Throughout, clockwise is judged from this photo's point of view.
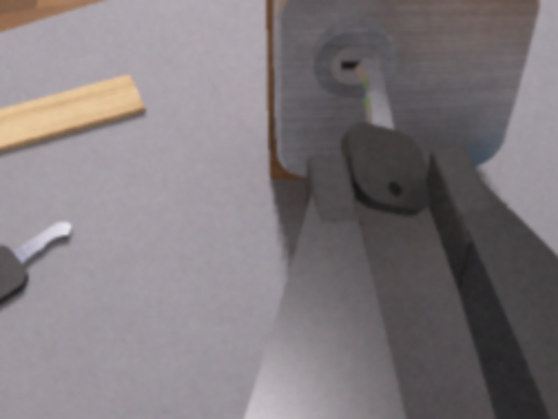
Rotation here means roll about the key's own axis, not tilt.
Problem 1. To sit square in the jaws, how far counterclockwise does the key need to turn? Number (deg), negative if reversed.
+27
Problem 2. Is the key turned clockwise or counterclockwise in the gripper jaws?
clockwise
